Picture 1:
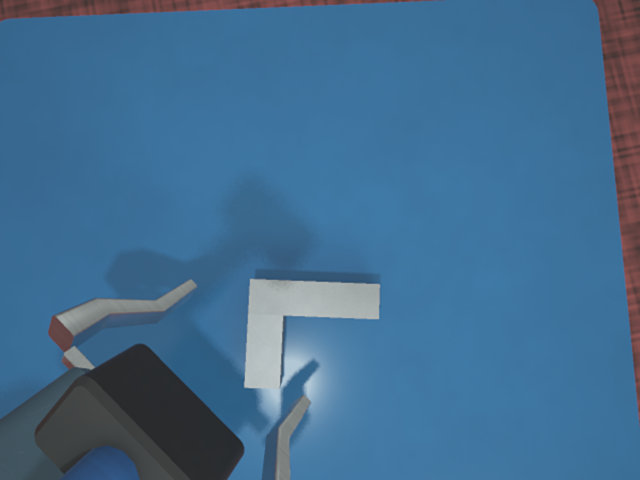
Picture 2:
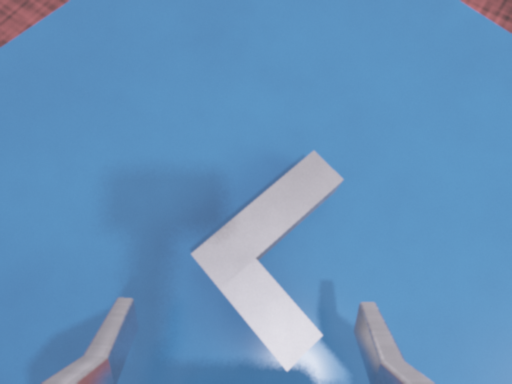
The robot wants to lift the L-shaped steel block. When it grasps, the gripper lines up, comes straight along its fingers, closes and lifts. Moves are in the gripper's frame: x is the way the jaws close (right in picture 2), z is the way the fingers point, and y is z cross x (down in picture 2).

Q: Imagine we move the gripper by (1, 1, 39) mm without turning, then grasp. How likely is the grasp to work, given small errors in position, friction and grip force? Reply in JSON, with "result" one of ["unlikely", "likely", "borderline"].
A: {"result": "borderline"}
